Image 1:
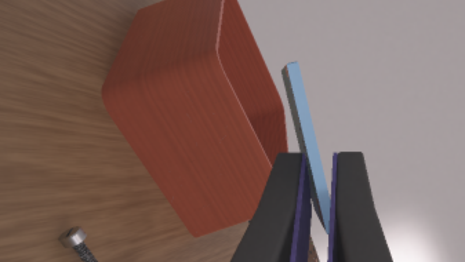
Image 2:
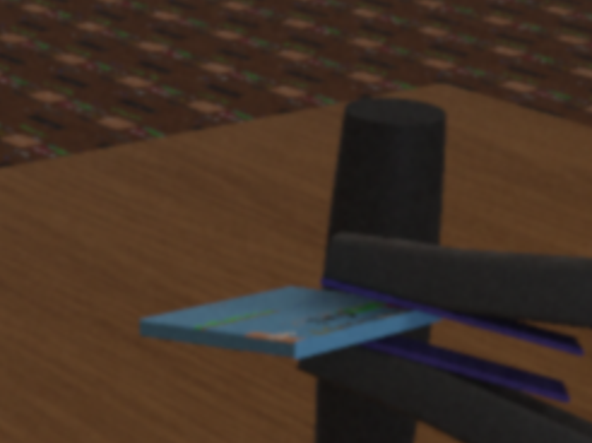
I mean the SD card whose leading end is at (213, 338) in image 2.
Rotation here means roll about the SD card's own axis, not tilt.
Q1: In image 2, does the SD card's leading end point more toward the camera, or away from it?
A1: Toward
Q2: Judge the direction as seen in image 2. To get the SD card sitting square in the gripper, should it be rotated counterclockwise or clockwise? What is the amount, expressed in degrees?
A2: Clockwise, 10 degrees
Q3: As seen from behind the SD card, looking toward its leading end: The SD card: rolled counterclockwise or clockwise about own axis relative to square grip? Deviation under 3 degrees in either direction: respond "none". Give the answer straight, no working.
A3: Clockwise
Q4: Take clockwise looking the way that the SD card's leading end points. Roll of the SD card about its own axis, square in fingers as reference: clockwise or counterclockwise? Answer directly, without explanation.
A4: Clockwise
